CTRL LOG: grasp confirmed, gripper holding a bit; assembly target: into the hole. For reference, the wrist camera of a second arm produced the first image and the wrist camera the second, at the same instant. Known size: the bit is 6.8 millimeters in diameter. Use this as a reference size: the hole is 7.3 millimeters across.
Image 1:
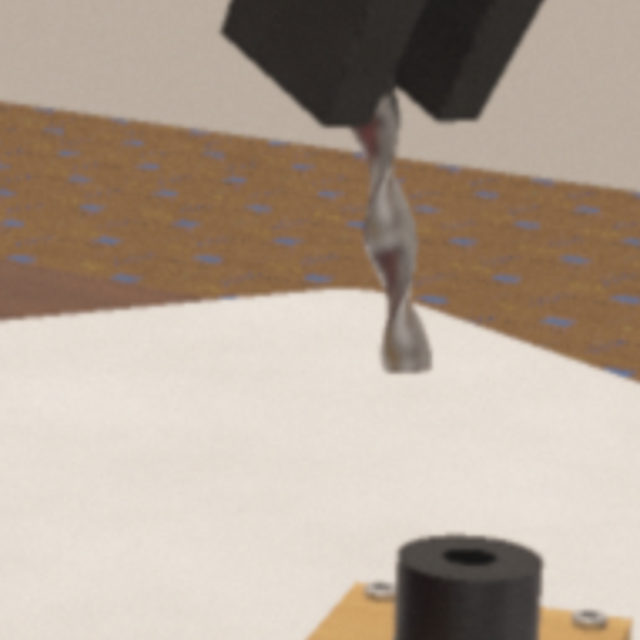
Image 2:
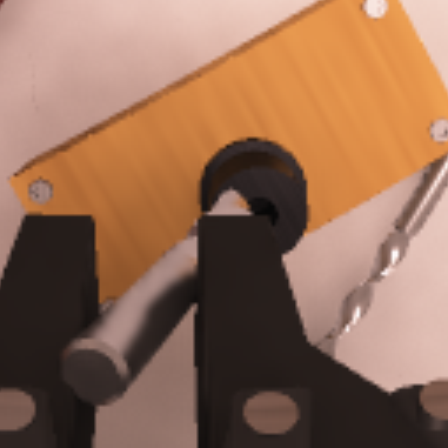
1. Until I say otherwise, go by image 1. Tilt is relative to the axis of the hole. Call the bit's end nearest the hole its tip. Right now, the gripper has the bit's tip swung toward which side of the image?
Right
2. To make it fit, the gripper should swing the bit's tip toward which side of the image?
Left
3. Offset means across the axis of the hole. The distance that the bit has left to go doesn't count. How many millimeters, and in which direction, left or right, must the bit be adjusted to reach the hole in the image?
9.2 mm, right
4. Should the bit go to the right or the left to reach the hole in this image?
The right
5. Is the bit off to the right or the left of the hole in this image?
The left
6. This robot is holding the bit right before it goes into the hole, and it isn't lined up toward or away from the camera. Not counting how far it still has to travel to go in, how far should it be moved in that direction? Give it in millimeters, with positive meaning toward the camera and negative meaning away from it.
+1.5 mm
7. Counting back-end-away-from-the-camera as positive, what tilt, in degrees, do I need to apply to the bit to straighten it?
10 degrees
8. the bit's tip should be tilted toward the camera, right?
yes
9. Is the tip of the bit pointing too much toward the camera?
No
